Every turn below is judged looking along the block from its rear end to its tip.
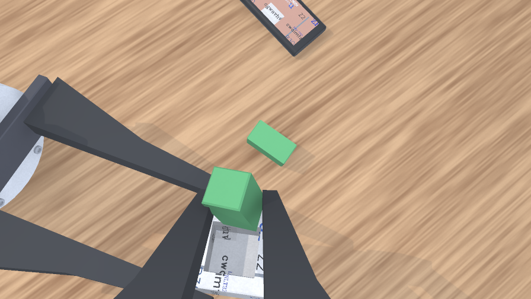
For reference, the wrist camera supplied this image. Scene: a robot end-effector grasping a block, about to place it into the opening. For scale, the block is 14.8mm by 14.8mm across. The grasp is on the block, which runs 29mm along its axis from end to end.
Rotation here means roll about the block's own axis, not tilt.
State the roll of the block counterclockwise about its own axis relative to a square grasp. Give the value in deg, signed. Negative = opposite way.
-15
